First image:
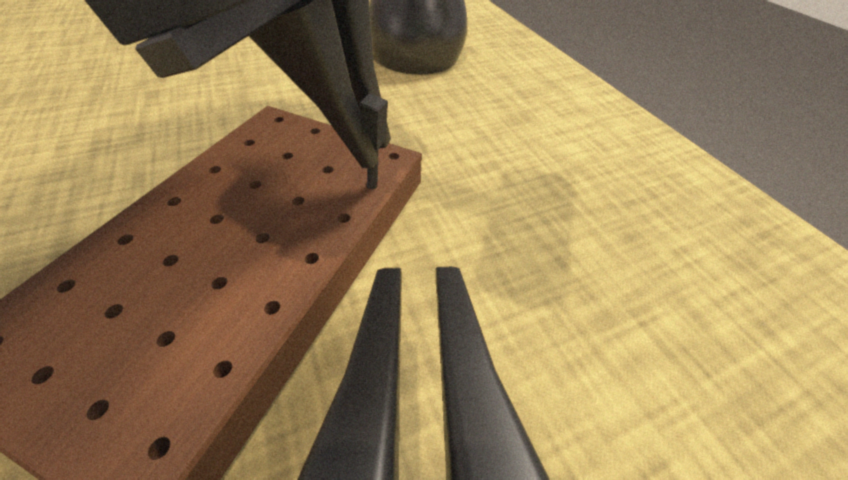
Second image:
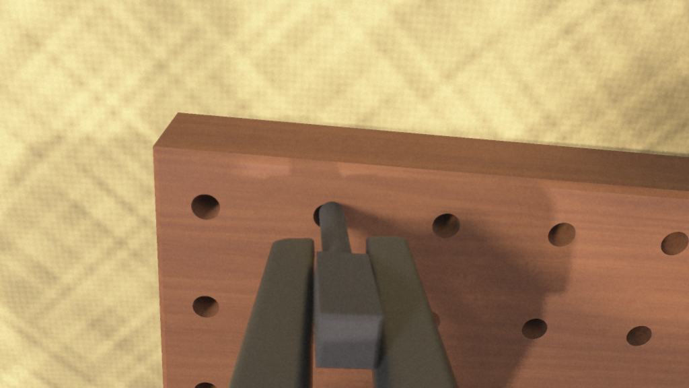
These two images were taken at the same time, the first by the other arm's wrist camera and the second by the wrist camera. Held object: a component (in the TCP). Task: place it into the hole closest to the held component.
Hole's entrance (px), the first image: [371, 184]
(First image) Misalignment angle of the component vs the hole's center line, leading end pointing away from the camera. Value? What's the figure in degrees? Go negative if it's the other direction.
6
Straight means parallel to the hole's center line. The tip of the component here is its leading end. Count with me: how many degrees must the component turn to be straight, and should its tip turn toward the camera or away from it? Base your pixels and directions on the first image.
6 degrees, toward the camera.
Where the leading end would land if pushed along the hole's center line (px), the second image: [331, 212]
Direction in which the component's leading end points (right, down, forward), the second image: [-0.08, -0.33, 0.94]
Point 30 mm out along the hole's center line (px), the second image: [325, 332]
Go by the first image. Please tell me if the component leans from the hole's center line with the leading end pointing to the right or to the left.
Left
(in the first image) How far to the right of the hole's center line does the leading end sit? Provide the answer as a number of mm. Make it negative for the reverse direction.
0.4
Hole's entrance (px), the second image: [327, 216]
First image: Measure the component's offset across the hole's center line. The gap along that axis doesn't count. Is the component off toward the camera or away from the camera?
toward the camera
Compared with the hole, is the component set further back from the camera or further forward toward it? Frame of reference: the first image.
Further forward
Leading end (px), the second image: [331, 213]
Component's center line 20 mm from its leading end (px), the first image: [372, 146]
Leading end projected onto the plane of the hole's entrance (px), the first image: [372, 186]
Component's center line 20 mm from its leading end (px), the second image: [338, 267]
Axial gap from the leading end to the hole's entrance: 0.4 mm
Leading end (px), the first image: [372, 185]
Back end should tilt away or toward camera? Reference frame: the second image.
away
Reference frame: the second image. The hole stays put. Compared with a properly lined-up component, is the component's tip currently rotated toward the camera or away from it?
The tip is rotated 6° away from the camera.
